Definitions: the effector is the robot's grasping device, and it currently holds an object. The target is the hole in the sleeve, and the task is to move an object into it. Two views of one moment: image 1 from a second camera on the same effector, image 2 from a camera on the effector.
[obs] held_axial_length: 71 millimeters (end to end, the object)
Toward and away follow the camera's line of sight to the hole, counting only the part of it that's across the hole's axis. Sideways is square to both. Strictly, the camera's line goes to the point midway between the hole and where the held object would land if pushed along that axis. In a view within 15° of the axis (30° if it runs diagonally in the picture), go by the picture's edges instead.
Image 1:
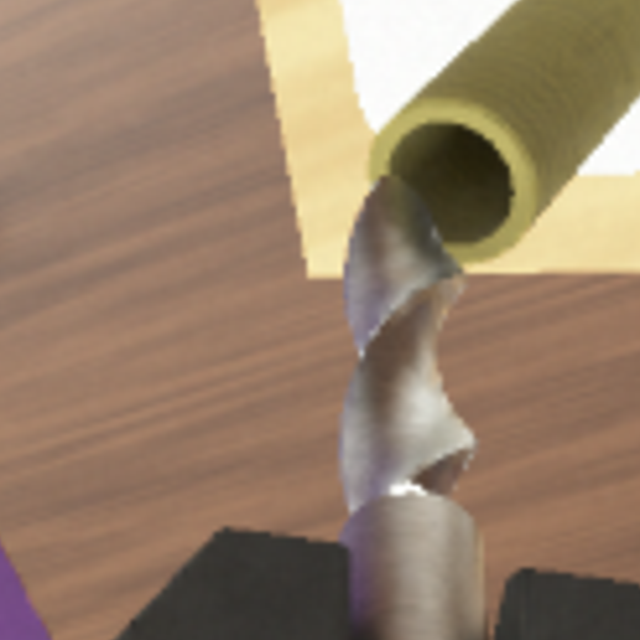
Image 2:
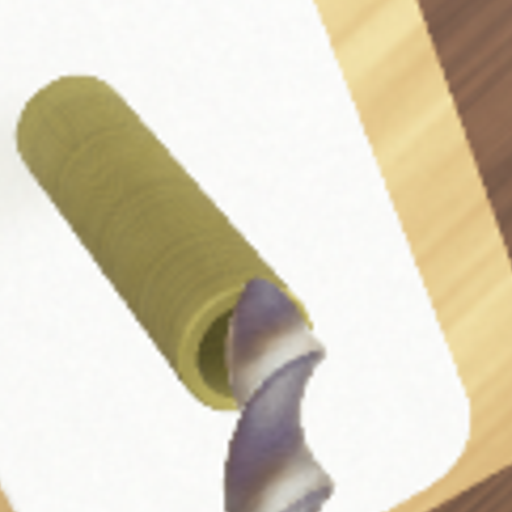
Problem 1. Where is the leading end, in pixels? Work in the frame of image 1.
(405, 224)
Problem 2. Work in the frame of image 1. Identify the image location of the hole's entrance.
(449, 184)
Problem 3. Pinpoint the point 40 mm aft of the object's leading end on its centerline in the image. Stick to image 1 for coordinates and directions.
(410, 554)
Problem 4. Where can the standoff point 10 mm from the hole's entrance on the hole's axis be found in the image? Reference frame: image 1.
(398, 237)
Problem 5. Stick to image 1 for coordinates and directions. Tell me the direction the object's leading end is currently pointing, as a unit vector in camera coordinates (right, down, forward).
[-0.04, -0.48, 0.88]
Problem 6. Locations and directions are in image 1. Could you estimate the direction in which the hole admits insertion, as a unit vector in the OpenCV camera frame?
[0.31, -0.38, 0.87]
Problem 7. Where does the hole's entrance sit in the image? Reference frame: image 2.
(248, 350)
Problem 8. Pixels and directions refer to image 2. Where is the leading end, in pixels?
(276, 316)
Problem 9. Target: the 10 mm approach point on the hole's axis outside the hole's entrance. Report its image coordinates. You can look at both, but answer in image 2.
(292, 405)
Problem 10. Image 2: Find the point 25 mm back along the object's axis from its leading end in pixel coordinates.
(279, 469)
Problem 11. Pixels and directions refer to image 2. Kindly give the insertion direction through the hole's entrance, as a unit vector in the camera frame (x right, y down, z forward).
[-0.39, -0.45, 0.80]
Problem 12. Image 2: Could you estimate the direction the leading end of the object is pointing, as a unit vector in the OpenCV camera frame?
[-0.04, -0.48, 0.88]
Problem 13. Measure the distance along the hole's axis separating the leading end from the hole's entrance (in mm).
1.1 mm
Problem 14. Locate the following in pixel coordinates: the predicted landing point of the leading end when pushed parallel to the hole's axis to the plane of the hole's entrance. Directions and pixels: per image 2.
(271, 310)
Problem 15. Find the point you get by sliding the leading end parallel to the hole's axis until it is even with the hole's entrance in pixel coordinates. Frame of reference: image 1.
(411, 218)
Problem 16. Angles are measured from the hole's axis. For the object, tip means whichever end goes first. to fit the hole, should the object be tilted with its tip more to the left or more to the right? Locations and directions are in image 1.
right
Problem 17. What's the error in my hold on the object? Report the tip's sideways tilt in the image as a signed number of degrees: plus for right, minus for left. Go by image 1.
-20°
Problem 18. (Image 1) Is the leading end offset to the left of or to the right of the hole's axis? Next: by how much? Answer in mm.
left, 2.8 mm
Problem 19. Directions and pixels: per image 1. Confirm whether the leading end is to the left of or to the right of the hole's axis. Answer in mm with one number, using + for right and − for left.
-2.8
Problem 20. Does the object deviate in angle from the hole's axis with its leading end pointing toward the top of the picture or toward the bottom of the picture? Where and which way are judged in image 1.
up
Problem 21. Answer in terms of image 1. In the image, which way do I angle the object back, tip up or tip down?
Tip down
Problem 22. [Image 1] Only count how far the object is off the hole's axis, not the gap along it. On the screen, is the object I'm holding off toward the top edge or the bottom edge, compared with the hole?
bottom
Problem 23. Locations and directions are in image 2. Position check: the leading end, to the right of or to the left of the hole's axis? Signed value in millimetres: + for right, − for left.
3.7
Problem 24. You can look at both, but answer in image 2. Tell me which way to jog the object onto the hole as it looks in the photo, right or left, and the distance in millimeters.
Left, 3.7 millimeters
